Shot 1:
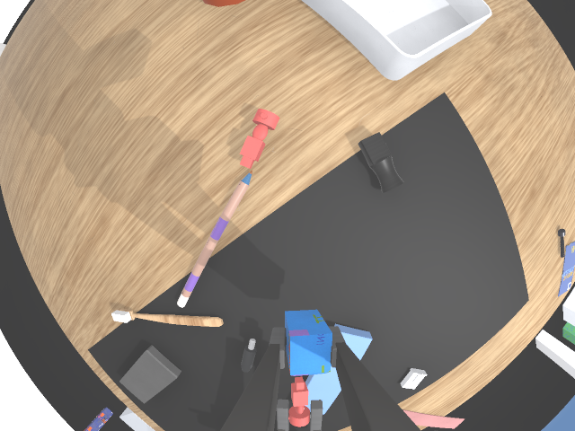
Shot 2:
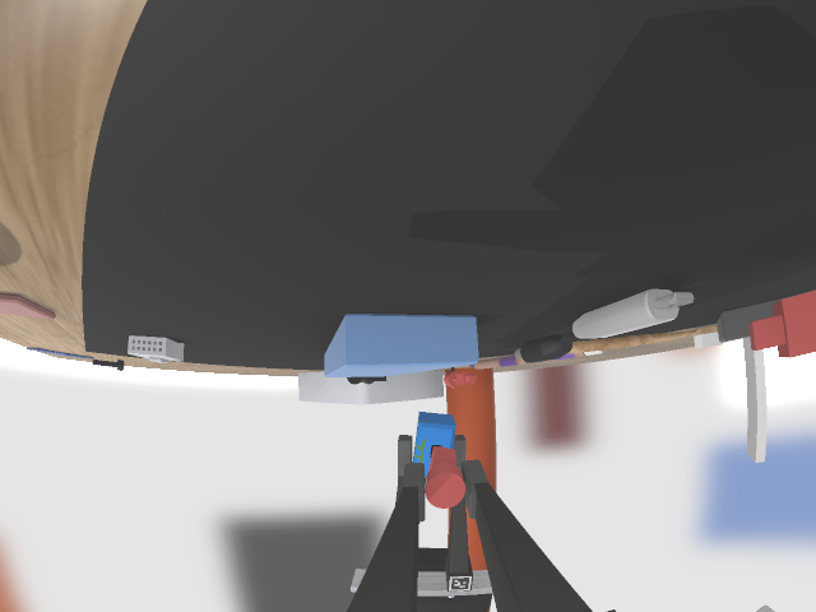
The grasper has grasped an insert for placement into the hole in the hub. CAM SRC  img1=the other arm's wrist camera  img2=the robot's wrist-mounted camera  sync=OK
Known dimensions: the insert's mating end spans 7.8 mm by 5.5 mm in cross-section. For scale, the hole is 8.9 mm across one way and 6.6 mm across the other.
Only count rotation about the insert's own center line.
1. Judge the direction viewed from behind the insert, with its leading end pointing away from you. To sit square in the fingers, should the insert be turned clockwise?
No
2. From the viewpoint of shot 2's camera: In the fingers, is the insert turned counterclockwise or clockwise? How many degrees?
Clockwise, 11.7°
